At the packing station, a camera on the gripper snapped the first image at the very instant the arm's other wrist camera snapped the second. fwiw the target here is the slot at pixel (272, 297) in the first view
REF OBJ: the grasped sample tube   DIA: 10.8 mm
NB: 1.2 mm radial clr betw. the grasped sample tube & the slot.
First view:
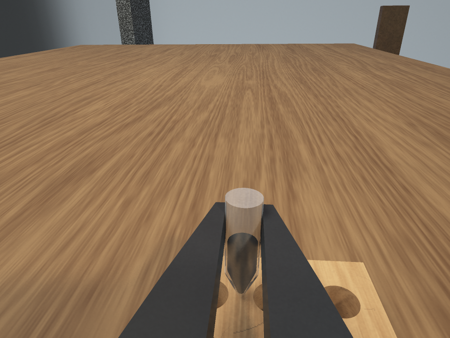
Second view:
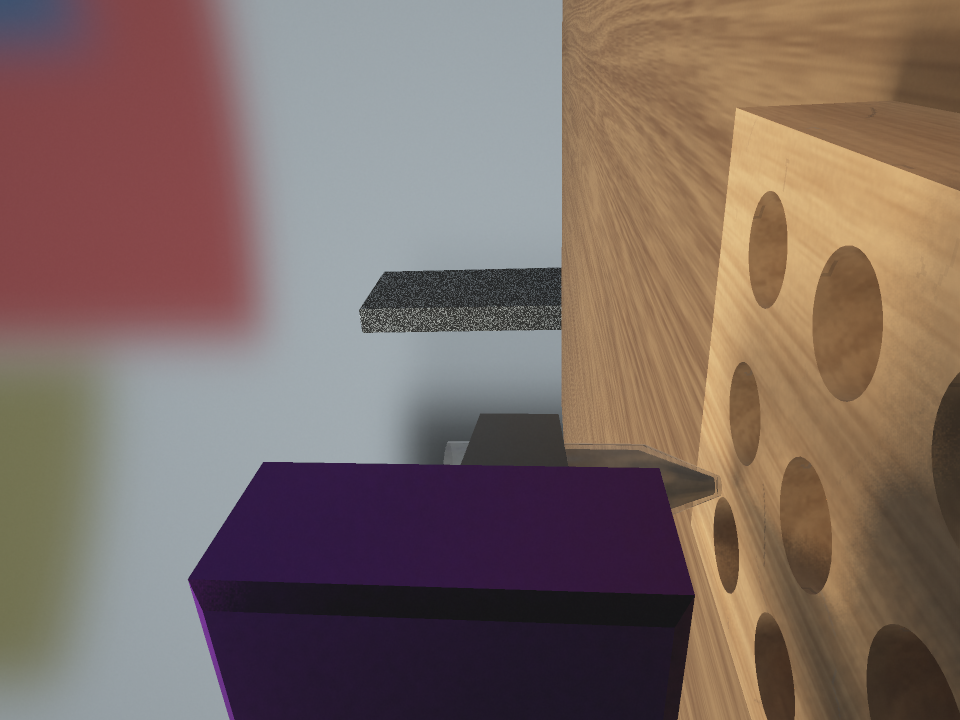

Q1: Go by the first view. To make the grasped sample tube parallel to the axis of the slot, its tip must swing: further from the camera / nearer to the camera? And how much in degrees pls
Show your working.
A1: If it were straight, the grasped sample tube would be seen about 43° from end-on
It's seen about 43° from end-on
Its back end leans 43 - 43 = 0°
Final answer: 0°
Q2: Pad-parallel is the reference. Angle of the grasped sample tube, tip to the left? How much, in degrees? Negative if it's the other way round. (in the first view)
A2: 0
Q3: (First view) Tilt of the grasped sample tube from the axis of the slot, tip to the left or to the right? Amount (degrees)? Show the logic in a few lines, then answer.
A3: Tip at (240, 292)
30 mm back along its center line: (243, 216)
If it were straight, that would be at (242, 216)
The difference has a component of 1.7 px to the right
At about 3.49 px/mm, that's 1.7 / 3.49 = 0.5 mm
Its back end leans asin(0.5 / 30) = 1° that way, so its tip points to the left
Final answer: left, 1°
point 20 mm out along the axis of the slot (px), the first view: (276, 249)
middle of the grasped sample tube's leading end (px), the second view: (719, 485)
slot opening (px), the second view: (743, 413)
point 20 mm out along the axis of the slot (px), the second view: (584, 414)
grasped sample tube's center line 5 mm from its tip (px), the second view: (680, 485)
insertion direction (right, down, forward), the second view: [1.00, -0.01, -0.09]
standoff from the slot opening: 2.1 mm
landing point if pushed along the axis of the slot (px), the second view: (735, 485)
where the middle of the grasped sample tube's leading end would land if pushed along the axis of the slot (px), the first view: (240, 297)
